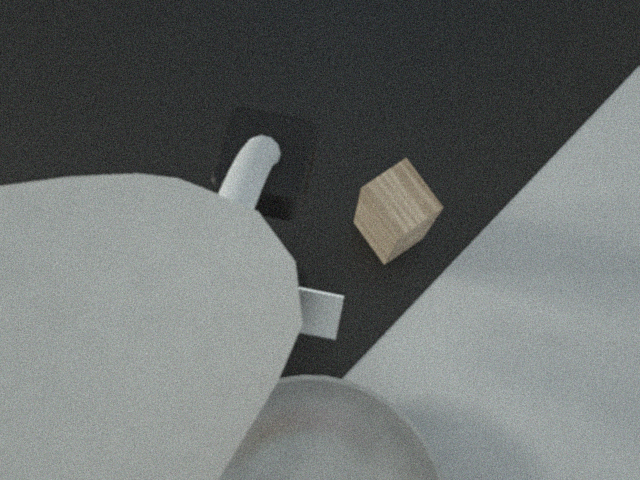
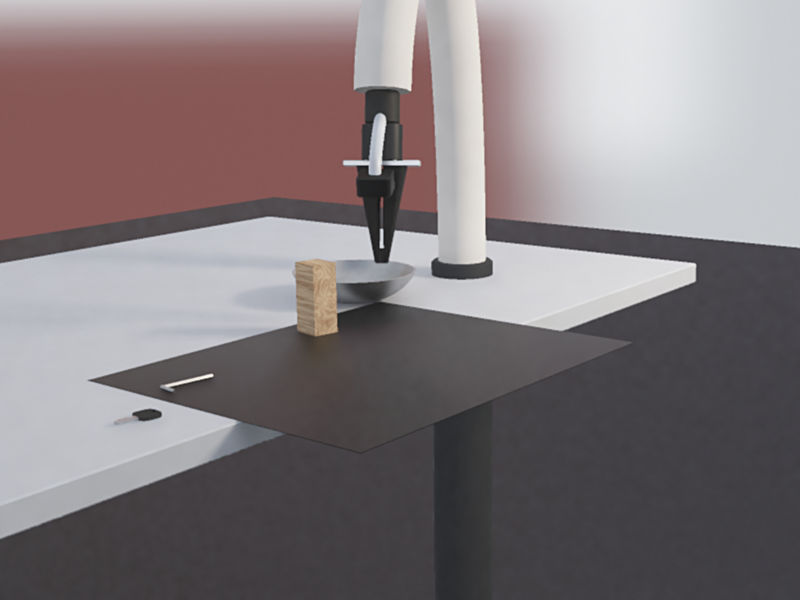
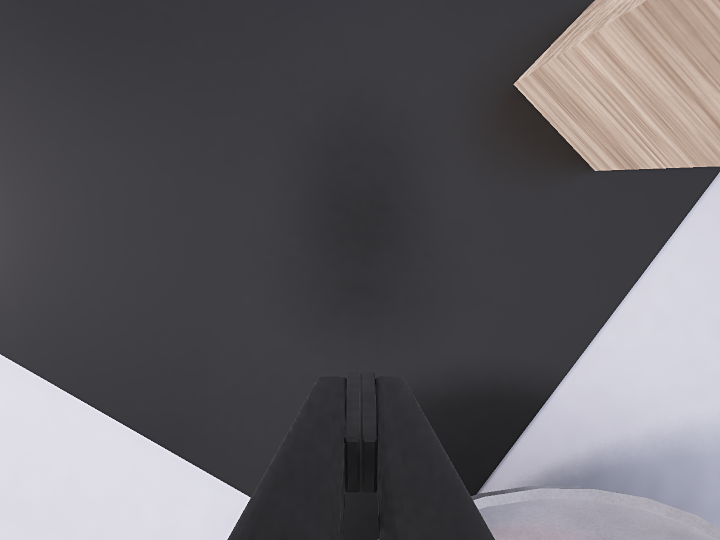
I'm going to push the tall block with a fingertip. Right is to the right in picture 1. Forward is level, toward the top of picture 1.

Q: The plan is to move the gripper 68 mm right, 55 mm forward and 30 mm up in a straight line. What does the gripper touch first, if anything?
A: Nothing
